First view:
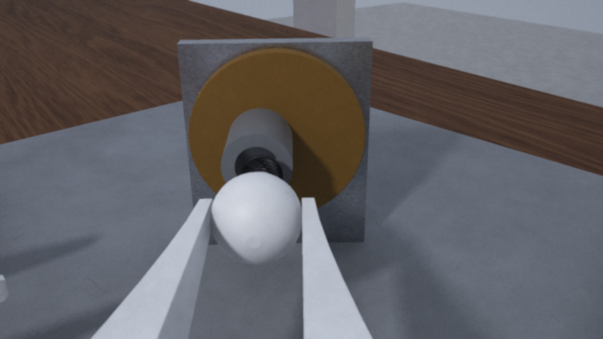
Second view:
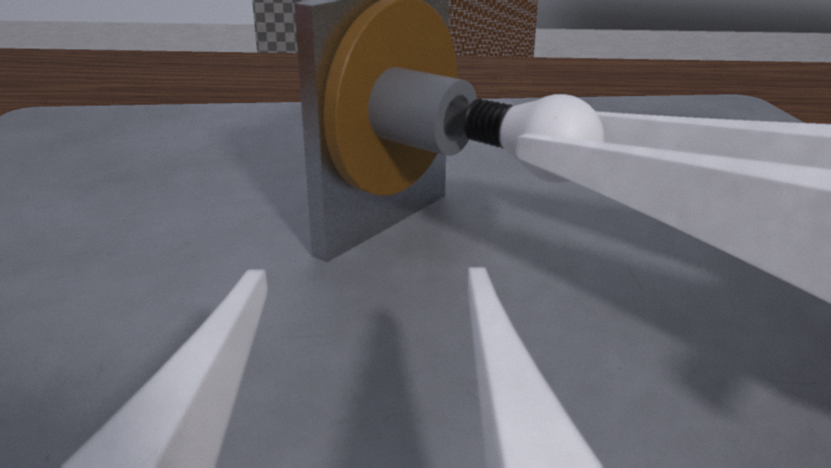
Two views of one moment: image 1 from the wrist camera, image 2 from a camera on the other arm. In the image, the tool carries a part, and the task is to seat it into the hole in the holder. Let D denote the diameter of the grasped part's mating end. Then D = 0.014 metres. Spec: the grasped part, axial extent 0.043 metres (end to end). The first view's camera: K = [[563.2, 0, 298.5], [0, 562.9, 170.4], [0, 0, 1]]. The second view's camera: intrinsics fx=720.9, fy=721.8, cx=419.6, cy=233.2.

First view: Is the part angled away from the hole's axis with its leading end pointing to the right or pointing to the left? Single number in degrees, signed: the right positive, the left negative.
1

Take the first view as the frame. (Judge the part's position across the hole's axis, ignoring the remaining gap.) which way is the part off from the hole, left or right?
right

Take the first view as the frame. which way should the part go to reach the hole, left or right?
left
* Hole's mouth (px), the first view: (256, 167)
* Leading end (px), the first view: (262, 173)
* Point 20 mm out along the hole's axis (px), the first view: (253, 193)
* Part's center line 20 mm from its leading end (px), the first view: (258, 201)
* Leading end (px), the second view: (474, 119)
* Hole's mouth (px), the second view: (457, 118)
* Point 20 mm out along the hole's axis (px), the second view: (510, 130)
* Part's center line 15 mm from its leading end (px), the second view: (514, 128)
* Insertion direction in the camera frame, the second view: [-0.80, -0.27, 0.53]
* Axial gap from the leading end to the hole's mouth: 5.2 mm
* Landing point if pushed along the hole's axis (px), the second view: (460, 116)
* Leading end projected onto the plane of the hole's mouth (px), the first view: (263, 166)

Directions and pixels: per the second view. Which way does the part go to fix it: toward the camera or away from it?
Toward the camera, 2.0 mm.

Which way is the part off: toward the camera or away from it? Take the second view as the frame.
Away from the camera, 2.0 mm.
